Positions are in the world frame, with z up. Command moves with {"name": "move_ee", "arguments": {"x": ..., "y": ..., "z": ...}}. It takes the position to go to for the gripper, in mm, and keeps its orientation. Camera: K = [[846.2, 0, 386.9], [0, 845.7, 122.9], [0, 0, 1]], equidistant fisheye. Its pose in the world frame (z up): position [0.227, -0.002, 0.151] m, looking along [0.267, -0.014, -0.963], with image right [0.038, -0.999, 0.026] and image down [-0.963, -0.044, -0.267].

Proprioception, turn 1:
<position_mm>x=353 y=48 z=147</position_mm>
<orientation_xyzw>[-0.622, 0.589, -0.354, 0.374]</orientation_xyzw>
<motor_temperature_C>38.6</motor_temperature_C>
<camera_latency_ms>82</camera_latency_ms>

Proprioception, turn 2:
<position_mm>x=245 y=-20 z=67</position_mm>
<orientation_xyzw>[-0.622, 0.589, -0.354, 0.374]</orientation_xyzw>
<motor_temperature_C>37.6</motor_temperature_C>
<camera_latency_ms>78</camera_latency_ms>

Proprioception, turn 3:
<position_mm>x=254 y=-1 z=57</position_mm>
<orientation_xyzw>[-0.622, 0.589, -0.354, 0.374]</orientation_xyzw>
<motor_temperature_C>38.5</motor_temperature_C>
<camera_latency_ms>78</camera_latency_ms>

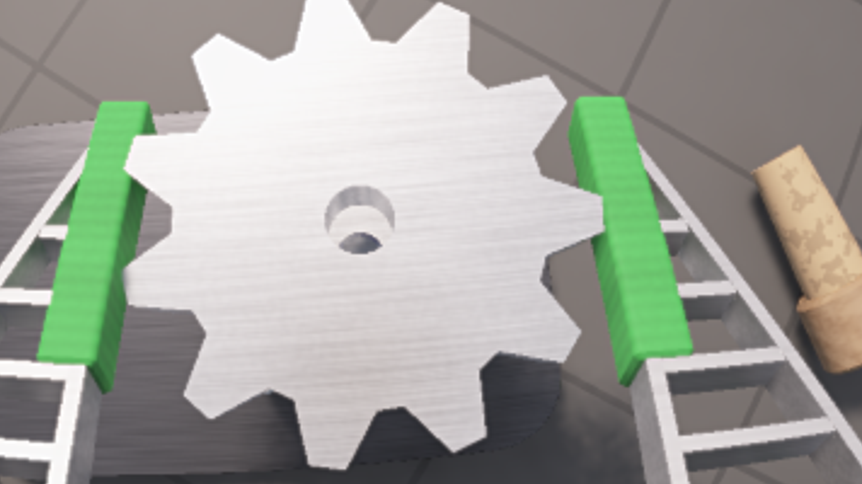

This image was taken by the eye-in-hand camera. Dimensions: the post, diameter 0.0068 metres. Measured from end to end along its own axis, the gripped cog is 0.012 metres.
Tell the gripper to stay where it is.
{"name": "move_ee", "arguments": {"x": 254, "y": -1, "z": 57}}
